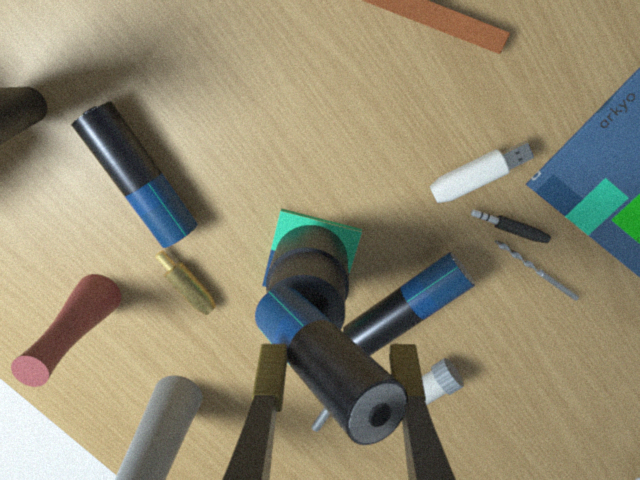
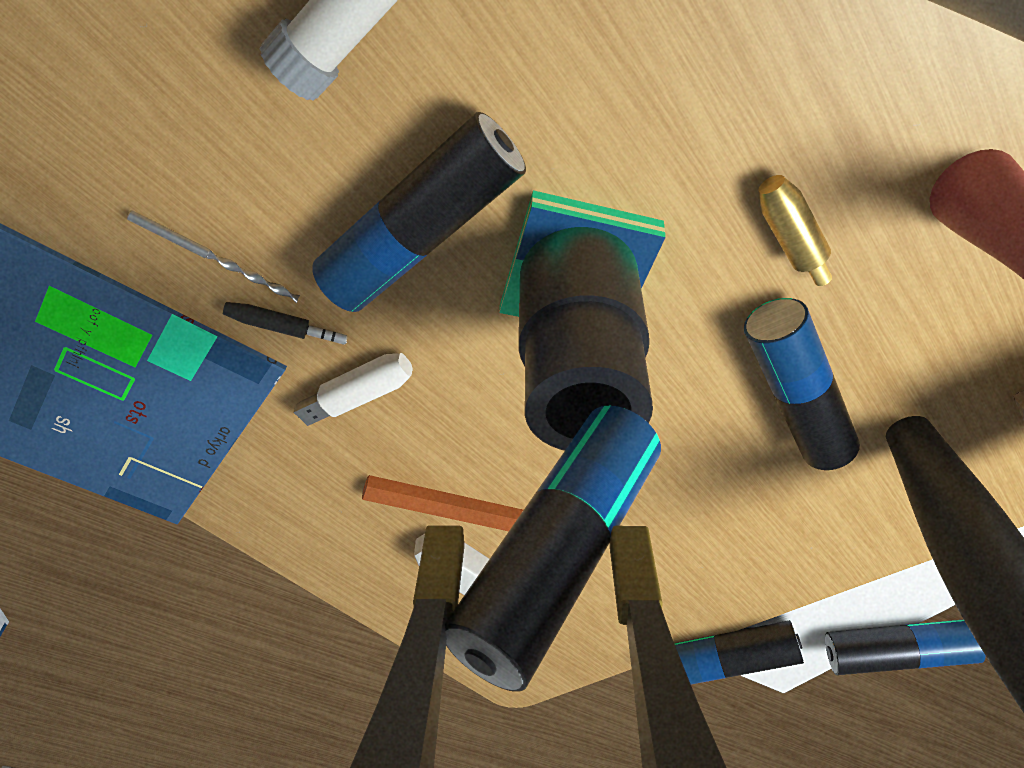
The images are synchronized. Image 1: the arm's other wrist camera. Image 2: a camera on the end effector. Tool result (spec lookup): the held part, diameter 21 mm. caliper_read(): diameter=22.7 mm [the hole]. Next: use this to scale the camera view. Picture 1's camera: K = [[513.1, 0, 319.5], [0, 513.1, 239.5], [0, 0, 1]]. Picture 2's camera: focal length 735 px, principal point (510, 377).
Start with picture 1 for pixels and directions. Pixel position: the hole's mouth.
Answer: (303, 313)
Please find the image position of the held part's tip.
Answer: (279, 311)
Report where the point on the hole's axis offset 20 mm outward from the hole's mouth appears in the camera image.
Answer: (300, 338)
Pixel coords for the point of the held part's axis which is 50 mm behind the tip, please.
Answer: (343, 376)
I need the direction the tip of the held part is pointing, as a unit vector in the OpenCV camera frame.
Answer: [-0.46, -0.30, 0.83]
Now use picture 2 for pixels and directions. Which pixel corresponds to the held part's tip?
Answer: (624, 435)
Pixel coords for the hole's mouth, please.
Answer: (588, 412)
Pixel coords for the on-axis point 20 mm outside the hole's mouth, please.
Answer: (592, 472)
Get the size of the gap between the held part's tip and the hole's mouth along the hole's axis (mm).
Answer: 5 mm
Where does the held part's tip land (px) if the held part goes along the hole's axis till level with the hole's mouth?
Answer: (622, 421)
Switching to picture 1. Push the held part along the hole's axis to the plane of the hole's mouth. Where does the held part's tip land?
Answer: (280, 305)
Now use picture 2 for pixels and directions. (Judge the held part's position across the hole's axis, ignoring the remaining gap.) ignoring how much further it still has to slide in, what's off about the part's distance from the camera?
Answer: it's too far
